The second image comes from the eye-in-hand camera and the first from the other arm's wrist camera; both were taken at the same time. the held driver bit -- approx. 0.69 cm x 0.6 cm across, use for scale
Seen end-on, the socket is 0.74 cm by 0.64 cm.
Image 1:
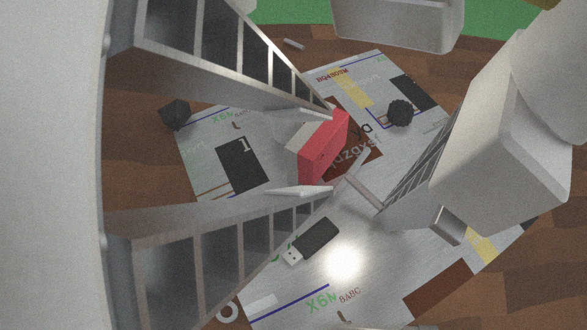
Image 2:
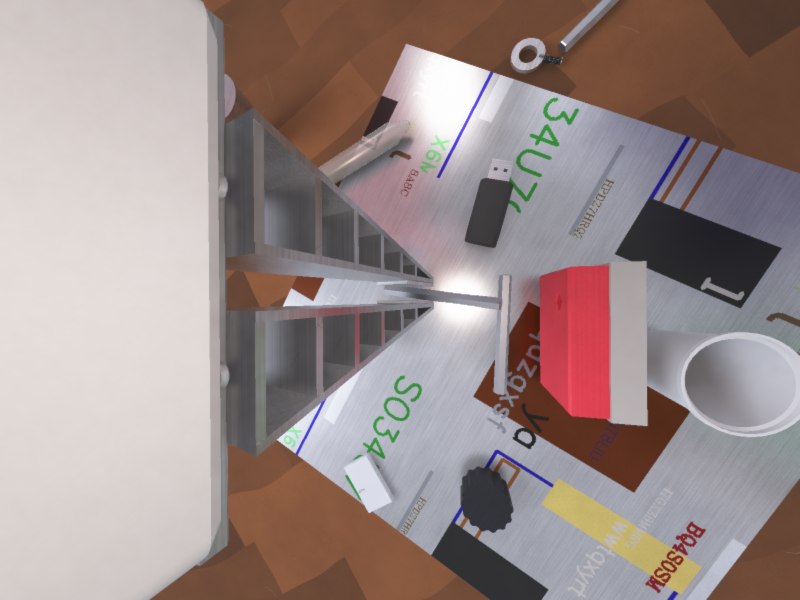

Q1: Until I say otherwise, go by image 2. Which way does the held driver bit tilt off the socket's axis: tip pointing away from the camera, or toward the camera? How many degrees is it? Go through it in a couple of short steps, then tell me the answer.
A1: If it were straight, the held driver bit would be seen about 82° from end-on
It's seen about 99° from end-on
Its back end leans 99 - 82 = 17° away from the camera, so its tip points toward the camera
Final answer: toward, 17 degrees

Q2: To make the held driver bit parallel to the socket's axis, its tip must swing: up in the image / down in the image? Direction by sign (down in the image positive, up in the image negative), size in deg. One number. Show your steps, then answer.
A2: Tip at x=501, y=304
50 mm back along its center line: x=410, y=292
If it were straight, that would be at x=400, y=304
The difference has a component of 12.2 px up in the image
At about 1.82 px/mm, that's 12.2 / 1.82 = 6.7 mm
Its back end leans asin(6.7 / 50) = 8° that way, so its tip points down in the image
Final answer: -8

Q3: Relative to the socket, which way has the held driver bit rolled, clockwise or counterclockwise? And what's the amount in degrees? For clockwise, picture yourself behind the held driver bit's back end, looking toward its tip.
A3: Hard to tell from this view: somewhere between 7 degrees clockwise and 26 degrees counterclockwise. A closer look or another angle would help.

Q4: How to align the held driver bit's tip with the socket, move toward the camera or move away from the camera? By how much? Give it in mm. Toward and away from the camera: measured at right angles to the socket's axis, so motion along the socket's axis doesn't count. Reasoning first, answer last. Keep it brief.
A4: Image 2: tip at x=501, y=304, socket at x=558, y=301
Image 1: tip at x=346, y=175, socket at x=321, y=157
Let g be the gap along the axis, d the offset away from image 2's camera, and s the offset downward in image 2
s ≈ 0.9 mm
In image 2 it looks 23.7 mm out along the axis: 0.95 g + 0.3 d = 23.7
In image 1 it looks 3.3 mm across the axis (down is positive): 0.53 d - 0.85 s = 3.3
Solving: g = 22.5 mm, d = 7.7 mm
Final answer: toward, 7.7 mm
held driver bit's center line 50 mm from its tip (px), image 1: x=391, y=217
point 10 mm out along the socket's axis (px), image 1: x=332, y=163
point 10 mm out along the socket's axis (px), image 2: x=533, y=301
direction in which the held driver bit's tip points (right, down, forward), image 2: [0.86, 0.12, -0.50]
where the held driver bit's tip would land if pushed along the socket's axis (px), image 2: x=552, y=303
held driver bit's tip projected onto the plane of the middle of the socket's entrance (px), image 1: x=322, y=162

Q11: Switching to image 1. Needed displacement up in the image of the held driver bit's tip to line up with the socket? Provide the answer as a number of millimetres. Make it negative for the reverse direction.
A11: +3.2

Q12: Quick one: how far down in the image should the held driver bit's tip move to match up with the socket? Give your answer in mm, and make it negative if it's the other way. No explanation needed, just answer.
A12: -3.2
